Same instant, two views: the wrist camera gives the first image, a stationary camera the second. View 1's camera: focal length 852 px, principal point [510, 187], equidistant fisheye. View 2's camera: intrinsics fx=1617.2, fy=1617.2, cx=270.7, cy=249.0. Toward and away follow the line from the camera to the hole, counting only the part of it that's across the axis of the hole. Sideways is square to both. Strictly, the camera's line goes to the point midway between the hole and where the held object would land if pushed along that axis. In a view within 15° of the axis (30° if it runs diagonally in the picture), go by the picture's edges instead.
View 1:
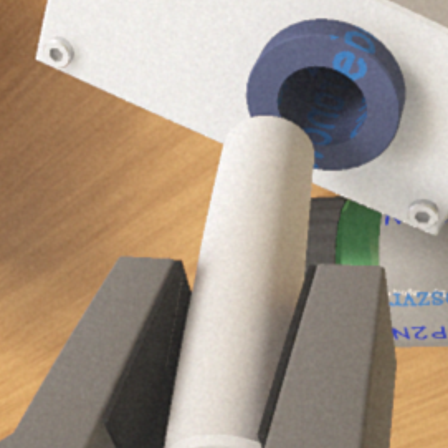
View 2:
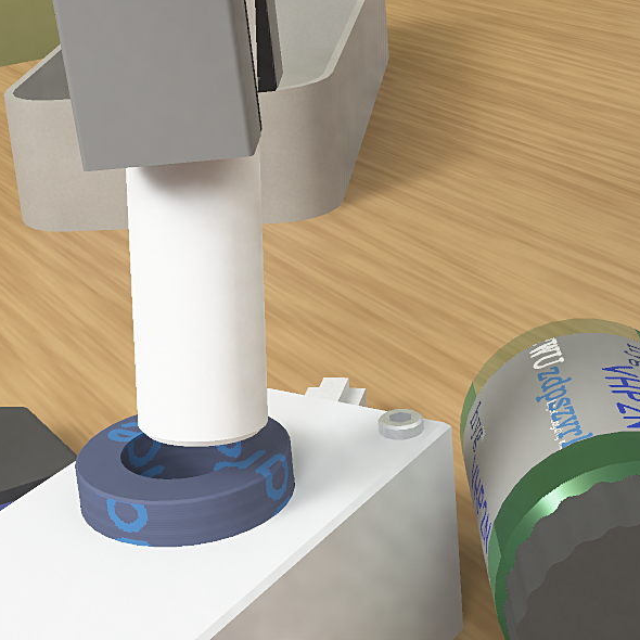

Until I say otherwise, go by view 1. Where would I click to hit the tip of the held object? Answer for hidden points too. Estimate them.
[269, 151]

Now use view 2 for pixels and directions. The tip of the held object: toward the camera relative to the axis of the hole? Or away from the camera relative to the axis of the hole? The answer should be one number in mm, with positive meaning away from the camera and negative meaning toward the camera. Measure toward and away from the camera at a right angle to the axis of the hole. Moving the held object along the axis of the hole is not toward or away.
-10.0

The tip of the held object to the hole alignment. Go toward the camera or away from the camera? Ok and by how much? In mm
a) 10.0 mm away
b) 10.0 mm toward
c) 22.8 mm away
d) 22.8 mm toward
a

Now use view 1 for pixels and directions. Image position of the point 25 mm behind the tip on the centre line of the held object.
[255, 242]

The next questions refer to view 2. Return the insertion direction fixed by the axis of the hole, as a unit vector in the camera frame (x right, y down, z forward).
[0.09, 0.94, 0.33]

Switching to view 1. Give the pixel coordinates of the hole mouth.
[321, 106]

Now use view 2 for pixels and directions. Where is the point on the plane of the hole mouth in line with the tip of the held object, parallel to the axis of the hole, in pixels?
[209, 479]

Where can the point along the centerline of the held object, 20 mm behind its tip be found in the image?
[197, 281]

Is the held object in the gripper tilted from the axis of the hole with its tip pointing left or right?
Left

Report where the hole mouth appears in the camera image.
[182, 449]

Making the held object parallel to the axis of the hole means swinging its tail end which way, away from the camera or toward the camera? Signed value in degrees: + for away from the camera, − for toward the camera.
-8

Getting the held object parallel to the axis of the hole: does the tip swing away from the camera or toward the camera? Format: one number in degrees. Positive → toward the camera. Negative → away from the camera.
-8

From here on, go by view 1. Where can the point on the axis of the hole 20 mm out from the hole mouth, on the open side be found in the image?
[297, 168]

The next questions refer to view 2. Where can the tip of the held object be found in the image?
[203, 428]

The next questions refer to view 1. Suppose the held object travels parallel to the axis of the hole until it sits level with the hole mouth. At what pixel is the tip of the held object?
[279, 128]
